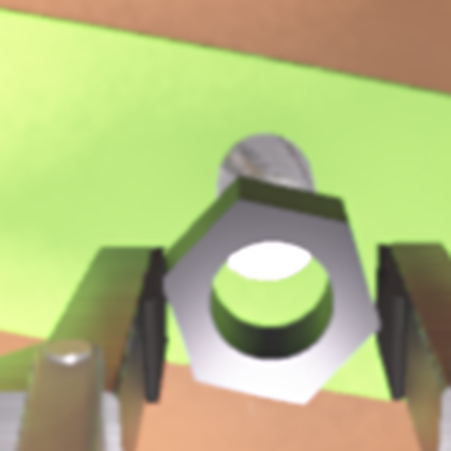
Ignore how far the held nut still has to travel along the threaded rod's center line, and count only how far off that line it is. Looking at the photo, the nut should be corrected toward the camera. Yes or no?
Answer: Yes

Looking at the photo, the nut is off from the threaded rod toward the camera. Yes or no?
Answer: No

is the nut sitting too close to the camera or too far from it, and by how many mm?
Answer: too far from the camera, 5 mm
